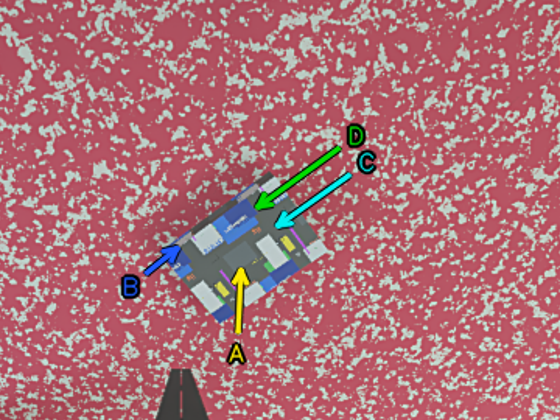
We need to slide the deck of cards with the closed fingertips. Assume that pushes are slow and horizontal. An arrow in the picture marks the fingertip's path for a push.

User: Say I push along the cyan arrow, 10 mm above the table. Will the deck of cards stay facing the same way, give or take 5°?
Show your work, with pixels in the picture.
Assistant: The push goes from [349, 175] to [278, 225].
In the picture, it goes mostly left.
The center of mass is at [244, 249].
The push's line passes through the center of mass.
Pushing left, through the center of mass, slides it with almost no turn.
Answer: Yes
